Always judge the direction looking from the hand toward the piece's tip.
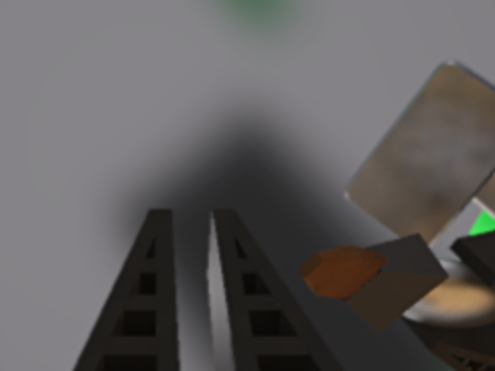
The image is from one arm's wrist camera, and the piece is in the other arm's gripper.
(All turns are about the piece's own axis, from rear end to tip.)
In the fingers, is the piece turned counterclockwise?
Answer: Yes

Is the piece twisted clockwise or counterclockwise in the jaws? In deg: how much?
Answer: 10° counterclockwise
